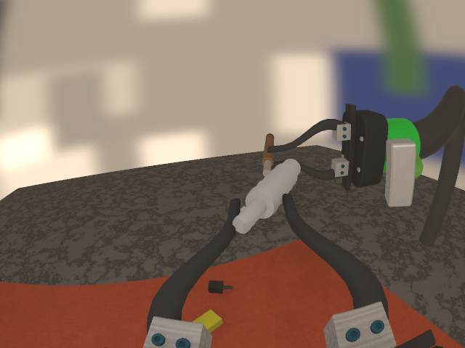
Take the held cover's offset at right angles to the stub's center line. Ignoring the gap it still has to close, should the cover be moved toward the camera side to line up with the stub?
No
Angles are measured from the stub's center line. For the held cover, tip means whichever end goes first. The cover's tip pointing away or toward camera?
away
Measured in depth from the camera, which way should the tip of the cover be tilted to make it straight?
Toward the camera
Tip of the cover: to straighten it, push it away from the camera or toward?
Toward
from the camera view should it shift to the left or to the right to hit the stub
to the left
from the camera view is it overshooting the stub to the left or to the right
to the right
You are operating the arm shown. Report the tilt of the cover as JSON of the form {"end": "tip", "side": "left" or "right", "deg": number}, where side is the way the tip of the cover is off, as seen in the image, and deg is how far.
{"end": "tip", "side": "right", "deg": 20}
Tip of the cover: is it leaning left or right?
Right.
